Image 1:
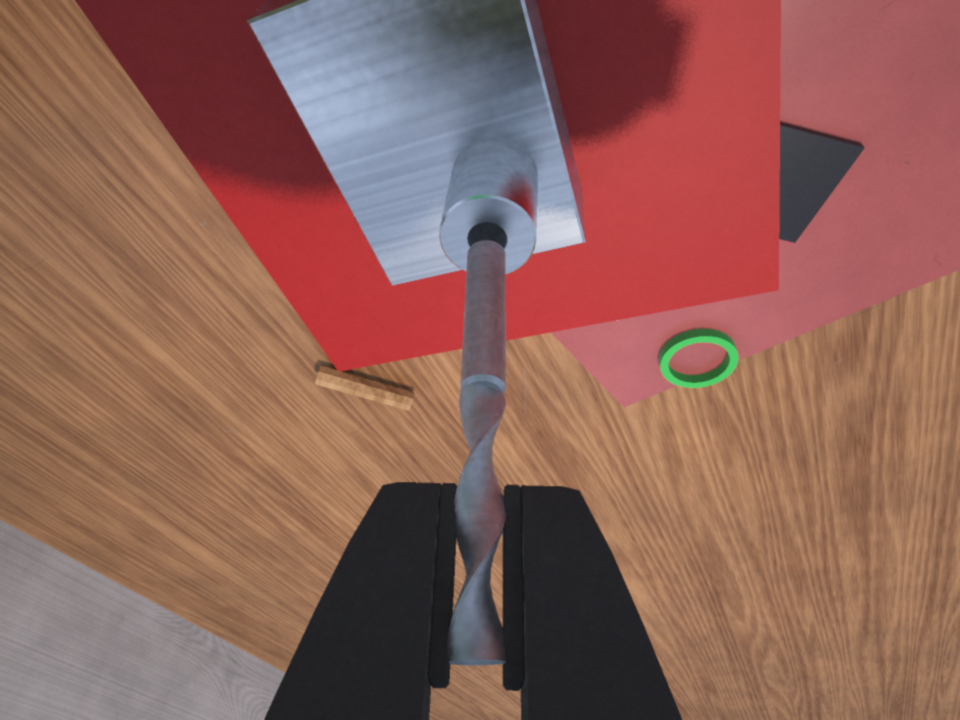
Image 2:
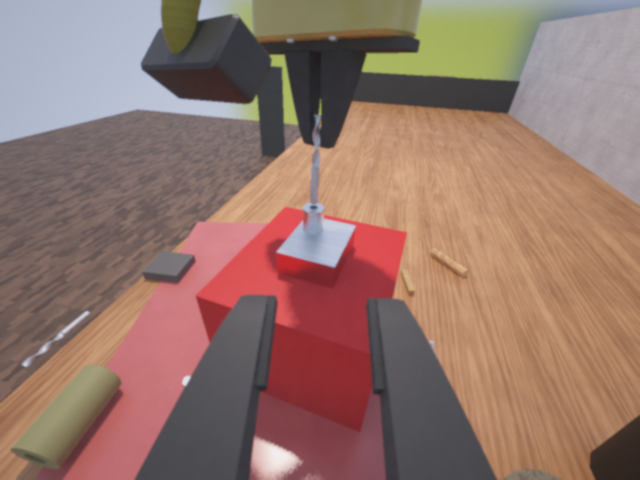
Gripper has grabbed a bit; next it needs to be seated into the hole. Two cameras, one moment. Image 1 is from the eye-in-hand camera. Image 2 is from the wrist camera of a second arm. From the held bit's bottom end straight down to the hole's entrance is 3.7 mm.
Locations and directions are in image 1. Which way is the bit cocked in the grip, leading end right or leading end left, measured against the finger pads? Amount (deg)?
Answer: 0°
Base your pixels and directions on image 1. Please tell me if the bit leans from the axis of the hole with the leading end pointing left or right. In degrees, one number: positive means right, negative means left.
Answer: -4
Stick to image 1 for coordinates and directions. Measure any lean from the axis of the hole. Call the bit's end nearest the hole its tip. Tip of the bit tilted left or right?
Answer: Left
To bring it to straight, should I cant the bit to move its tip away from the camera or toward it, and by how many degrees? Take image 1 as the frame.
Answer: Tip away from the camera, 6°
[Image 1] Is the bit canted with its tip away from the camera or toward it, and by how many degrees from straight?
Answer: Tip toward the camera, 6°
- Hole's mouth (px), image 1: (487,239)
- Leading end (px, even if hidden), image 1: (486,252)
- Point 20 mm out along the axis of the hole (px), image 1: (478,314)
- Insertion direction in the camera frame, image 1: [0.08, -0.72, 0.69]
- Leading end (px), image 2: (313,203)
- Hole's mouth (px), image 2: (313,207)
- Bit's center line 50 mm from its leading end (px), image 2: (317,138)
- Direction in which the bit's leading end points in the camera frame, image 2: [-0.06, 0.88, 0.47]
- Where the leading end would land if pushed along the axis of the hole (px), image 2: (313,207)
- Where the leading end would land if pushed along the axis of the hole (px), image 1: (487,240)
